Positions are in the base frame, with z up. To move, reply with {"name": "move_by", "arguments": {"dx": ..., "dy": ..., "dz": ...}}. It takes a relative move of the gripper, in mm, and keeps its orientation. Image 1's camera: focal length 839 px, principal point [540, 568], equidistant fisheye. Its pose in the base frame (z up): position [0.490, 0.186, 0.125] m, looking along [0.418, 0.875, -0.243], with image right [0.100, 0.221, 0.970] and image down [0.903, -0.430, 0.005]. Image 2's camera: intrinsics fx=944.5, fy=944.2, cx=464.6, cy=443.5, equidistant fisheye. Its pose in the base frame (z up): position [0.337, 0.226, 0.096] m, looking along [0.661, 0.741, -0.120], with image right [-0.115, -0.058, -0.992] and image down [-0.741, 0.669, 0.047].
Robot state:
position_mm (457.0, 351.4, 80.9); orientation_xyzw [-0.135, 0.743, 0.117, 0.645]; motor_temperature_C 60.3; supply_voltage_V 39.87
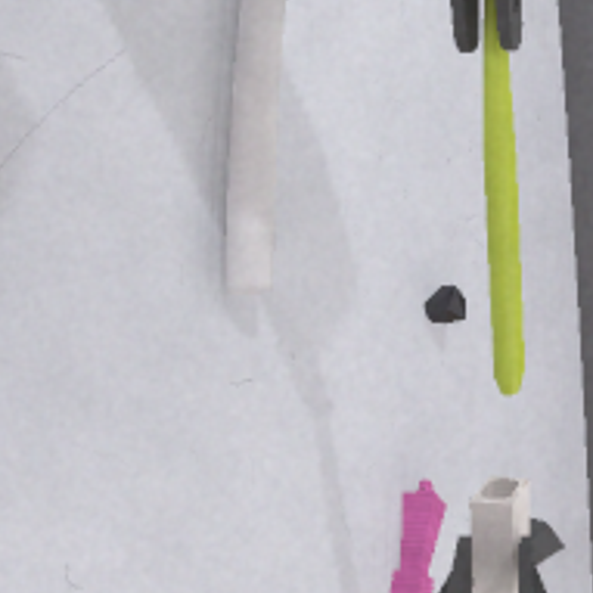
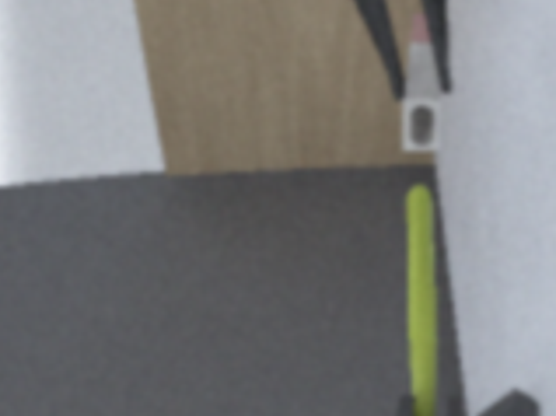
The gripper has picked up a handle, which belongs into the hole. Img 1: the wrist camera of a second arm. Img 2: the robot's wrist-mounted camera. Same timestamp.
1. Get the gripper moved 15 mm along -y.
{"name": "move_by", "arguments": {"dx": 0.0, "dy": -15.0, "dz": 0.0}}
